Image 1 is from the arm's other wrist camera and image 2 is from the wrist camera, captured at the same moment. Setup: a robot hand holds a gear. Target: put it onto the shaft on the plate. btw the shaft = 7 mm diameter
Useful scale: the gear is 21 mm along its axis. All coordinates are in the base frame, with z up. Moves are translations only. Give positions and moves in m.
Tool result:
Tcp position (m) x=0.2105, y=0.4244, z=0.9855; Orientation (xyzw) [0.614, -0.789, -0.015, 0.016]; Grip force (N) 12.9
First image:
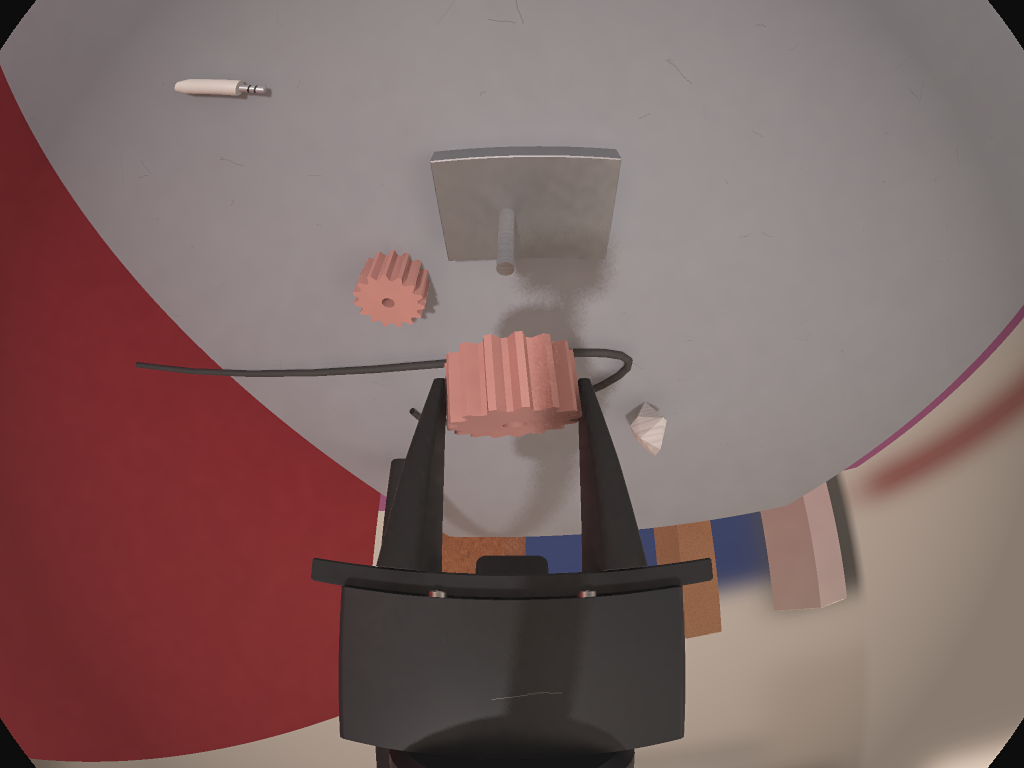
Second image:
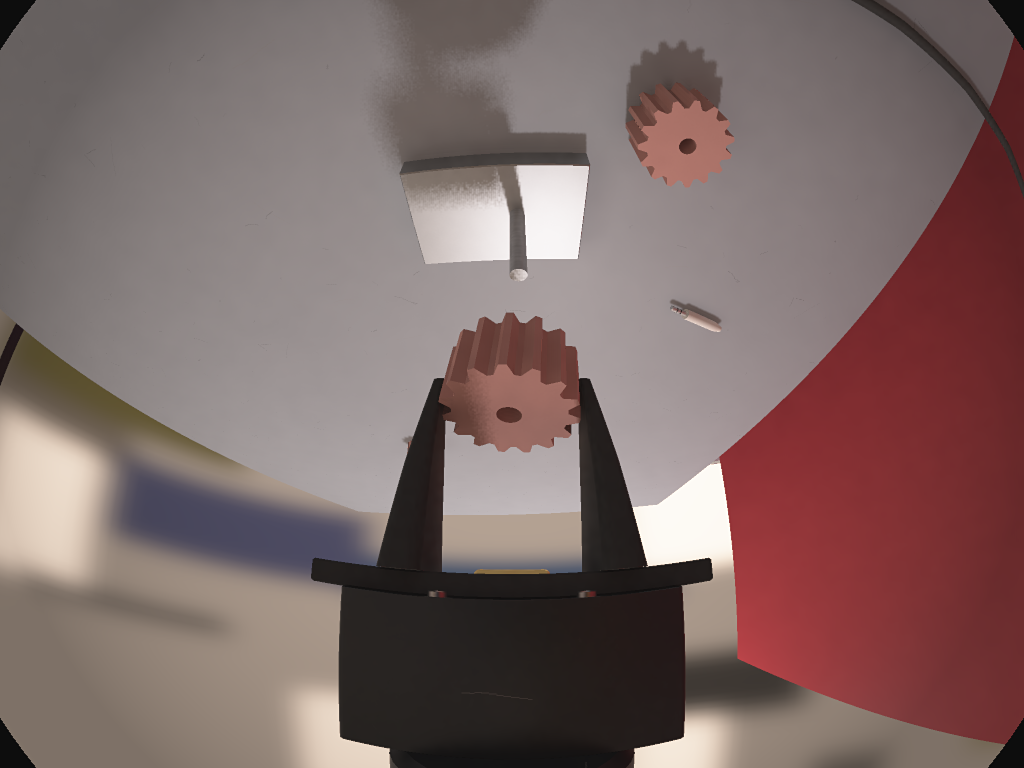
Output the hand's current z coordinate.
0.9855 m
